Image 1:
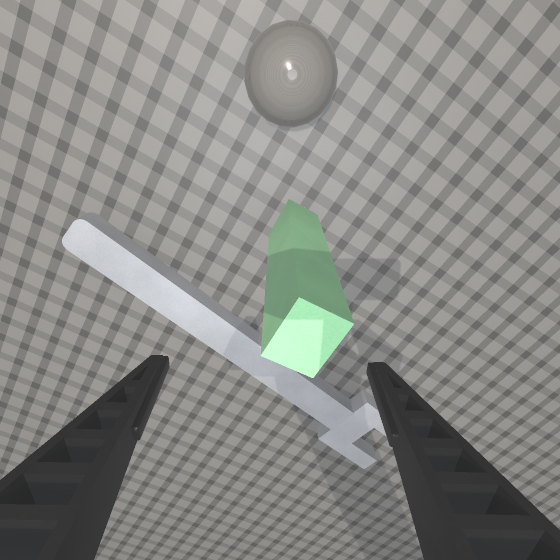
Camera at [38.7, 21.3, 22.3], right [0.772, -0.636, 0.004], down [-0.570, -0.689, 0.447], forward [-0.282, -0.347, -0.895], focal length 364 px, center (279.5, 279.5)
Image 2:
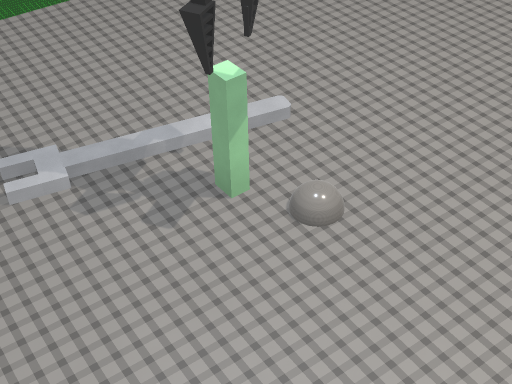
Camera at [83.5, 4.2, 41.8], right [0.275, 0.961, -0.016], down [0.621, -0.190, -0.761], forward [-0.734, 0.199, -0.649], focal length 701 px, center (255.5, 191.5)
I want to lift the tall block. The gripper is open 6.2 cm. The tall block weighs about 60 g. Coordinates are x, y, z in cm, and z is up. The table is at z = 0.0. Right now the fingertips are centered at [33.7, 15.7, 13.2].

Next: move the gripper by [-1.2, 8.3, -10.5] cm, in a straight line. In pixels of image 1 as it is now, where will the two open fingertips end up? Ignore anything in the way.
[86, 136] and [210, 141]

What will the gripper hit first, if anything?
The tall block
